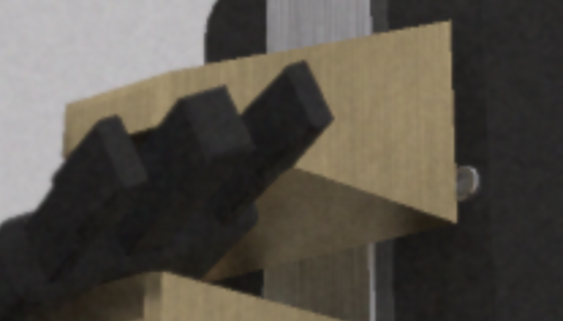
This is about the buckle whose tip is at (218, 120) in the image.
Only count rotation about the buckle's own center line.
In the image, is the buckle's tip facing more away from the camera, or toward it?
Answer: Toward

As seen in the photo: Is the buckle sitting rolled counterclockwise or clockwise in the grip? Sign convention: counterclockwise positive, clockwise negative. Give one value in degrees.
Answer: +27.0

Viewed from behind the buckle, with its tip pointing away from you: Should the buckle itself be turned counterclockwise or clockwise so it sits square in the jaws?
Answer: Counterclockwise
